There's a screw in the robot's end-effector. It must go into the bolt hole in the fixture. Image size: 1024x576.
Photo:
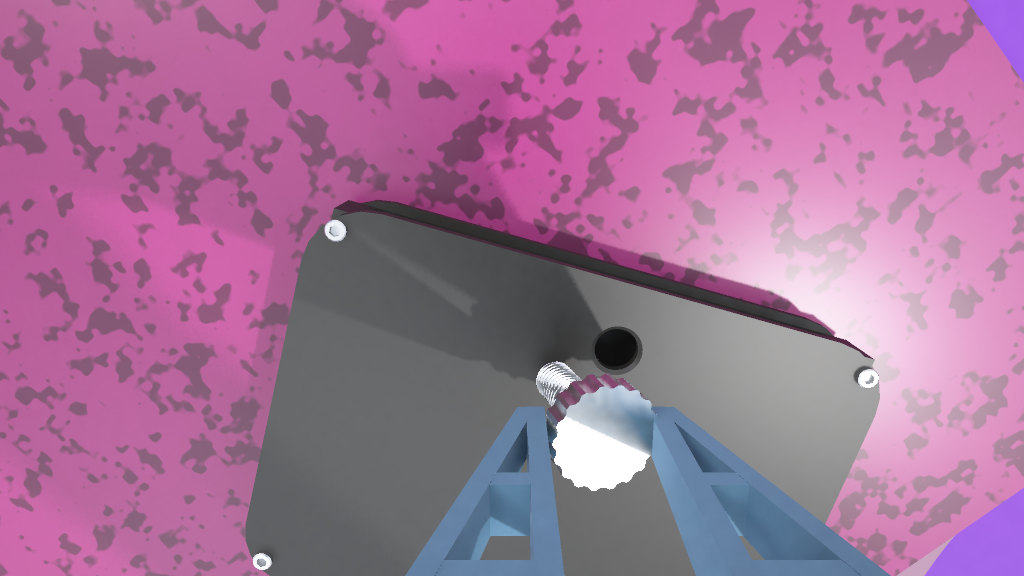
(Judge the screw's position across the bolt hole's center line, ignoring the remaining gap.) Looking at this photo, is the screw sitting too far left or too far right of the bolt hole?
It's sitting too far left.
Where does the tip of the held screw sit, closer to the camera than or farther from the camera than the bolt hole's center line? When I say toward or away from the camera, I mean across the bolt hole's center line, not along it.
Farther
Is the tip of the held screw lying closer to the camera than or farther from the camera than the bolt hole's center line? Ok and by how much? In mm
1 mm farther
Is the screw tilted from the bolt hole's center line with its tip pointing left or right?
Left
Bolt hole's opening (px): (616, 351)
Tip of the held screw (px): (553, 378)
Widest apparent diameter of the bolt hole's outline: 44 px
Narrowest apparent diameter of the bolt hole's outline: 41 px
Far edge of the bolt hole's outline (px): (622, 370)
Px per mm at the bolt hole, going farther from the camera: 4.5
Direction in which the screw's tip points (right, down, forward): [-0.27, -0.24, 0.93]
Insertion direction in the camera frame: [0.00, -0.26, 0.97]
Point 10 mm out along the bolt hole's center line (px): (624, 369)
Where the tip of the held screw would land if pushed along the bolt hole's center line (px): (552, 373)
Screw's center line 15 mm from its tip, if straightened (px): (558, 410)
